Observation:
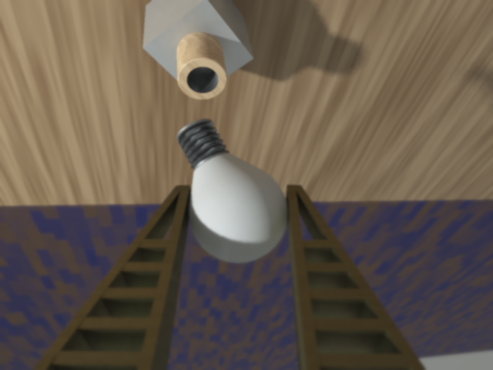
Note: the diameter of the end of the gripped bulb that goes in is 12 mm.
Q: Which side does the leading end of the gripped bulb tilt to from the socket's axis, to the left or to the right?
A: Left

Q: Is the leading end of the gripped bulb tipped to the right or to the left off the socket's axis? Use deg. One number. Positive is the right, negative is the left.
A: -22

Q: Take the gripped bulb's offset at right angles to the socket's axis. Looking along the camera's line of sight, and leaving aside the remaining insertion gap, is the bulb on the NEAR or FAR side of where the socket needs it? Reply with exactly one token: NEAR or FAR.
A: NEAR

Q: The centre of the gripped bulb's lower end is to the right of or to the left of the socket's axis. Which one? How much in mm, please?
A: 4.2 mm left

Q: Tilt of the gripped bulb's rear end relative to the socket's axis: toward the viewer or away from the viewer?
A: Away

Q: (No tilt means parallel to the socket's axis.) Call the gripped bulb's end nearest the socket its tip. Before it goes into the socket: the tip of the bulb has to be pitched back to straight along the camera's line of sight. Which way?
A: Away from the lens

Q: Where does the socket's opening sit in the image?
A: (202,80)

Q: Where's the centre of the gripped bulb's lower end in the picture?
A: (194,129)

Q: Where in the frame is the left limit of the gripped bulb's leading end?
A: (176,137)

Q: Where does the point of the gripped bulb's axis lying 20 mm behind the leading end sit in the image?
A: (225,188)

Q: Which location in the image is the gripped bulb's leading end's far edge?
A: (192,137)

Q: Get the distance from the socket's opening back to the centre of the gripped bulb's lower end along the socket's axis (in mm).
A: 45.7

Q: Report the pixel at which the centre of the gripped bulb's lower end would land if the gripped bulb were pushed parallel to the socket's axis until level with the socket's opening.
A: (188,42)
